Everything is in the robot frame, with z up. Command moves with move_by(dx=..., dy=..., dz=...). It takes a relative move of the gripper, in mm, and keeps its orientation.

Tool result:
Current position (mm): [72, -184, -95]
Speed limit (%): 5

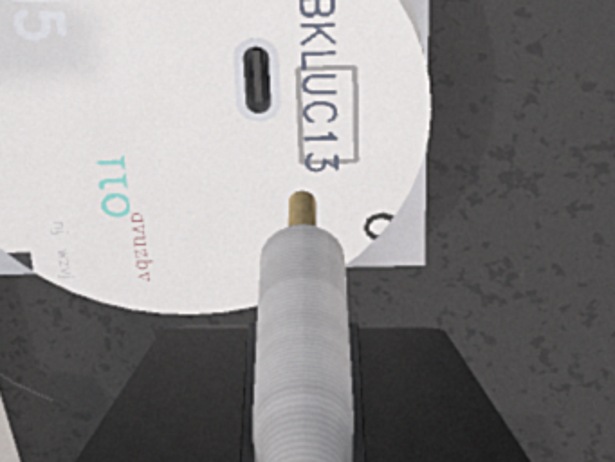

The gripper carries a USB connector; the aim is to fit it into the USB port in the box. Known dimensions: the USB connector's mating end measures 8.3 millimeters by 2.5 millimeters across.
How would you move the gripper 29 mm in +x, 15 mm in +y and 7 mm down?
move_by(dx=29, dy=15, dz=-7)
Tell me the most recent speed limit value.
5%
